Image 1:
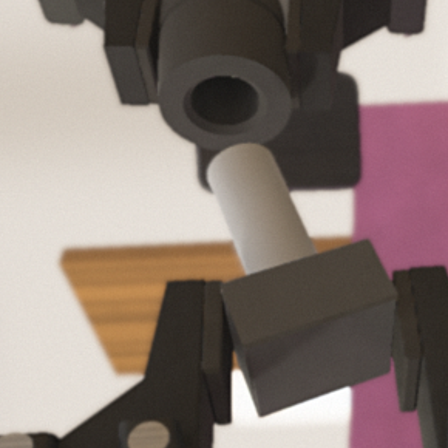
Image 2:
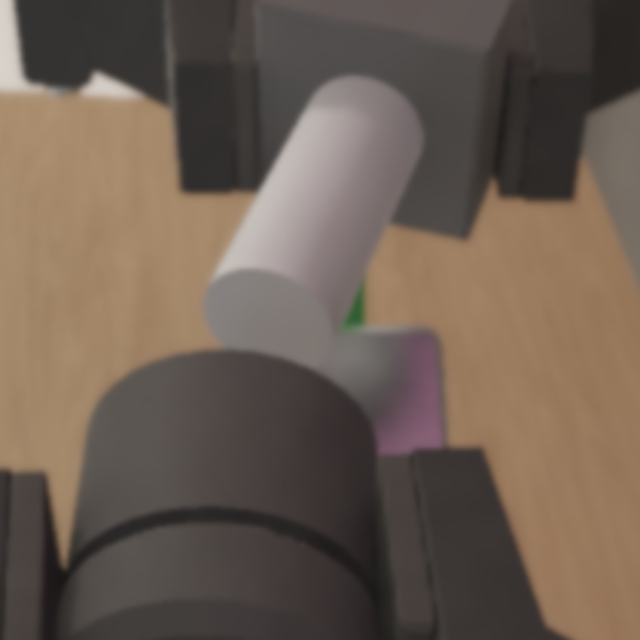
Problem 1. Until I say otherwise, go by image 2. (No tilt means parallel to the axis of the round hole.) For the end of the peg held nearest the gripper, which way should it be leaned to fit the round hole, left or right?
left

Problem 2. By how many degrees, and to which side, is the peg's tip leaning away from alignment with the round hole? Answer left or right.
16.2 degrees, left

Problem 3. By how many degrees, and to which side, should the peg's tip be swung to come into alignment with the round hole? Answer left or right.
16.2 degrees, right

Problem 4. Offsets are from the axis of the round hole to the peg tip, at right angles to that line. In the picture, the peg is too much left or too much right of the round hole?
Too much right

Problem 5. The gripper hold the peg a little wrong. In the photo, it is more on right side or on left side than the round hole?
Right side

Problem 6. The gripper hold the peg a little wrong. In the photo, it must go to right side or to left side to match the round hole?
Left side

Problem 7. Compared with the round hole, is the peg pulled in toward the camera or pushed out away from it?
Pulled in
